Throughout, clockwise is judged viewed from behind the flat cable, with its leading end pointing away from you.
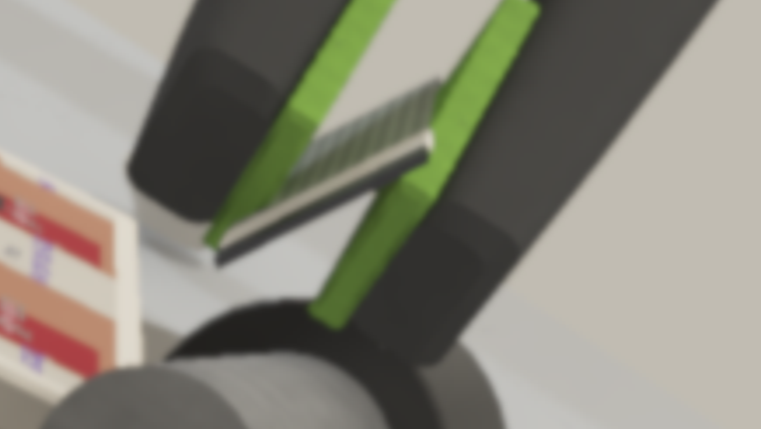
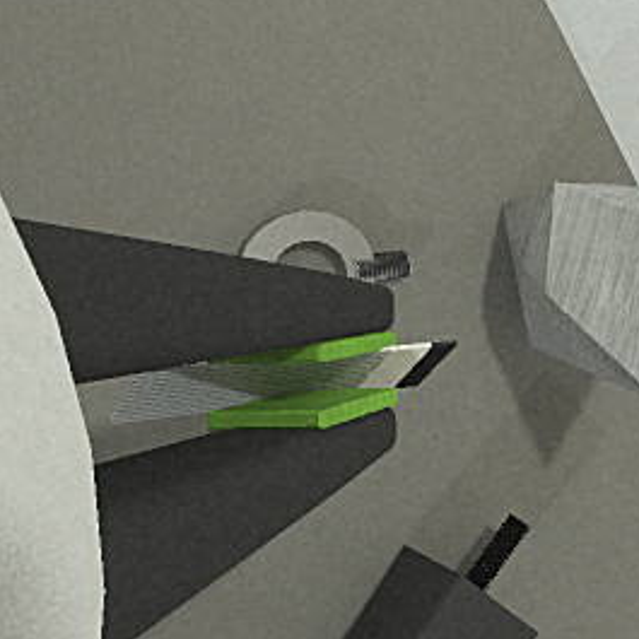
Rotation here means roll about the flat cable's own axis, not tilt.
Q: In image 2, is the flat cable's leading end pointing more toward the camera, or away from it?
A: away

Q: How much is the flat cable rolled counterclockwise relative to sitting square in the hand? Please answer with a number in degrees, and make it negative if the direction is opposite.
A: 30

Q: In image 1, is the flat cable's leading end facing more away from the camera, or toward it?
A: toward
